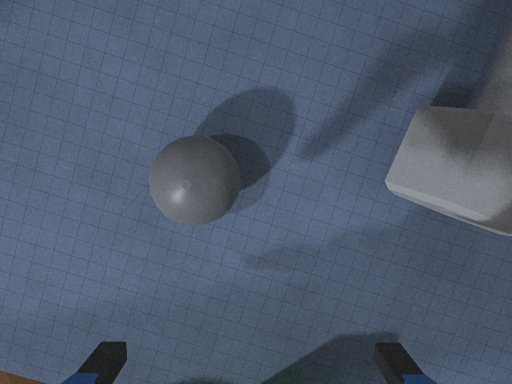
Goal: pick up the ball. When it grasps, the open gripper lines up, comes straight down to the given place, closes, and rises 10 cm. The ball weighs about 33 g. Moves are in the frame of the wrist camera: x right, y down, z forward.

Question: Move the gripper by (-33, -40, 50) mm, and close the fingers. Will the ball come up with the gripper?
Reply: No.

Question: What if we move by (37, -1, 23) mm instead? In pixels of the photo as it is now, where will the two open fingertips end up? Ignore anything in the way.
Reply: (234, 322) and (441, 323)

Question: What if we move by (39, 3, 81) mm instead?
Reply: (243, 291) and (389, 292)

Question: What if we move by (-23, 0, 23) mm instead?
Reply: (94, 325) and (301, 326)
